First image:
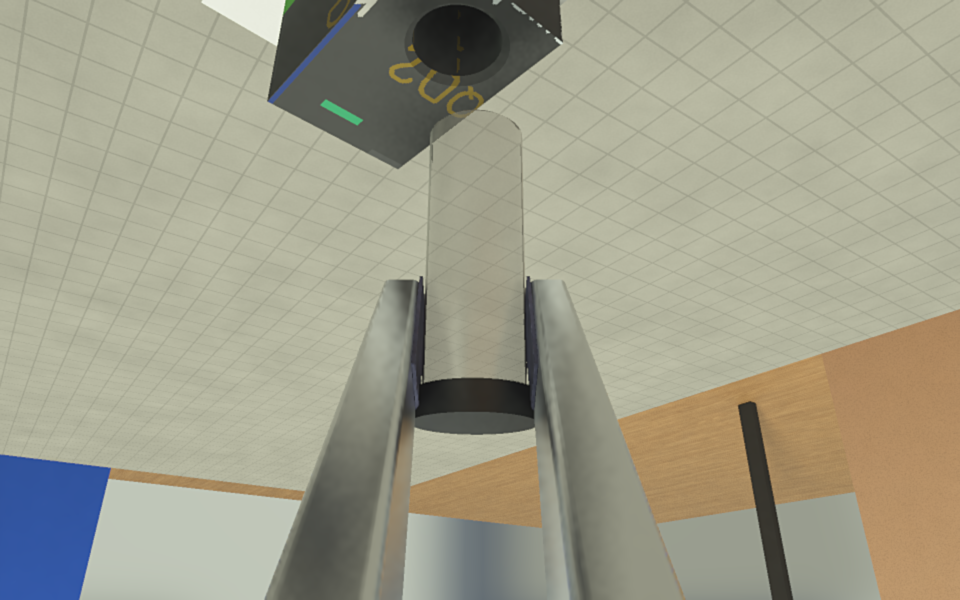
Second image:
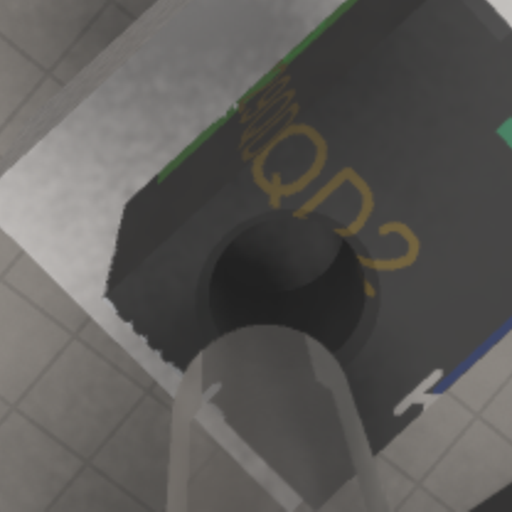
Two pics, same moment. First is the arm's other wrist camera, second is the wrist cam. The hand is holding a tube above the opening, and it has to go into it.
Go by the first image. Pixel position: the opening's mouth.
(457, 47)
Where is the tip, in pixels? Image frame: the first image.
(476, 134)
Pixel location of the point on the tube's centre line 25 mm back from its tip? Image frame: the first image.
(475, 233)
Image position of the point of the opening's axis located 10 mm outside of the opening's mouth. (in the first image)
(456, 77)
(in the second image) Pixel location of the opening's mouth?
(288, 299)
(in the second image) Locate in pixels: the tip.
(262, 412)
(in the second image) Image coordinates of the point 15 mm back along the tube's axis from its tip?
(270, 471)
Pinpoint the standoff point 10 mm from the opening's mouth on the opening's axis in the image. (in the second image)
(293, 330)
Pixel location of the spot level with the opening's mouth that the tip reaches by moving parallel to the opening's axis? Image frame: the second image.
(254, 307)
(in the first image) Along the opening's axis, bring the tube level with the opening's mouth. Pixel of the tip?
(476, 43)
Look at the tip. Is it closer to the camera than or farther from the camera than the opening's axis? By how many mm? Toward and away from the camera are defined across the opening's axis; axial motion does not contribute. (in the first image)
1.5 mm closer
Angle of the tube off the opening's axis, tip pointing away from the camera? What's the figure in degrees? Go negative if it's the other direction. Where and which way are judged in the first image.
-6
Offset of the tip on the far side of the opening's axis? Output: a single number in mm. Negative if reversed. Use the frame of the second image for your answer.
0.5
